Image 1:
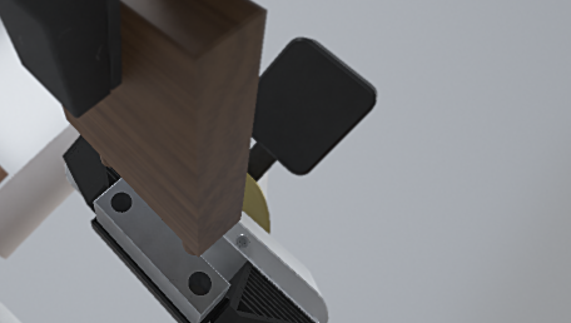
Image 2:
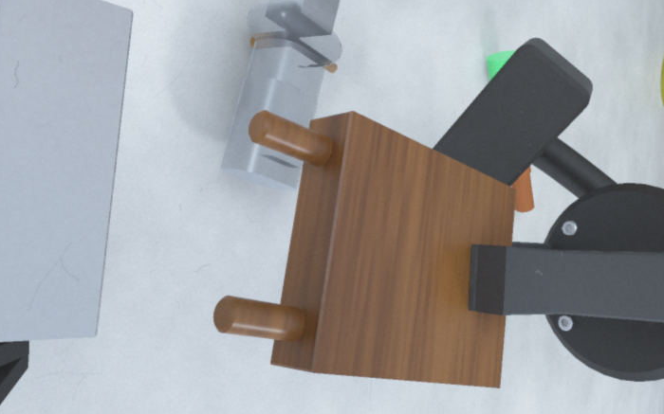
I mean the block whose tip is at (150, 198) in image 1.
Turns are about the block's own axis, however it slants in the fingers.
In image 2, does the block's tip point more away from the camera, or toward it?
toward
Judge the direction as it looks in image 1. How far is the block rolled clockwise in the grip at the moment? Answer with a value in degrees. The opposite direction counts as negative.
3.4
